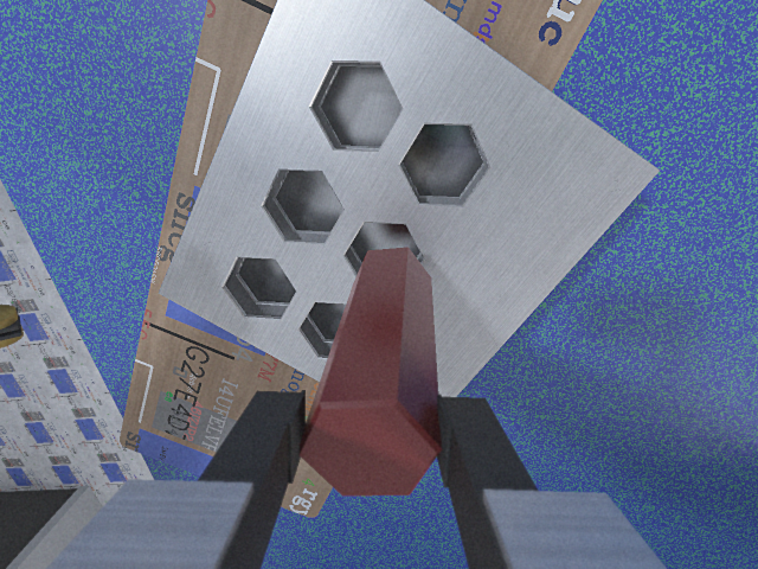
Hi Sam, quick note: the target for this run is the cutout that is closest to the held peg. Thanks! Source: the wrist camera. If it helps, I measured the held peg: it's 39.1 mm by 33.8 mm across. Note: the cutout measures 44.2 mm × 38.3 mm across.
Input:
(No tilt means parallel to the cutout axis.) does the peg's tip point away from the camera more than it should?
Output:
no
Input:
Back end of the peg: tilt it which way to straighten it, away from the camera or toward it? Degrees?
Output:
Toward the camera, 2°
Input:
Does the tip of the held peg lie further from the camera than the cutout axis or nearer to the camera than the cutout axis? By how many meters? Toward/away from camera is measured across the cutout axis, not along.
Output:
Further, 0.0018 m
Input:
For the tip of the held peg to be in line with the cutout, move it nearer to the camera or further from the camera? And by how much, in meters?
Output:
Nearer, 0.0018 m
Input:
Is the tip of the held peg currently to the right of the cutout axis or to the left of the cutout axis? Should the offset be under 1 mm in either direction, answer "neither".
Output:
Right
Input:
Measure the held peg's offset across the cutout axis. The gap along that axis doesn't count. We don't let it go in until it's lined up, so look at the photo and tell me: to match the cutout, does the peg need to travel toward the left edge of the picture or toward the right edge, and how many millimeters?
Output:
Toward the left edge, 6.5 mm
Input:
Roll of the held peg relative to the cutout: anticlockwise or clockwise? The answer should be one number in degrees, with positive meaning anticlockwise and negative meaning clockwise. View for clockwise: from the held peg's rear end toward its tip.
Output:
8
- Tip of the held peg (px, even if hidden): (391, 279)
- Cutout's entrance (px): (383, 257)
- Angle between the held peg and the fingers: 16°
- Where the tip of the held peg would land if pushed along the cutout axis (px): (394, 263)
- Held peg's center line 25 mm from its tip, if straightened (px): (388, 301)
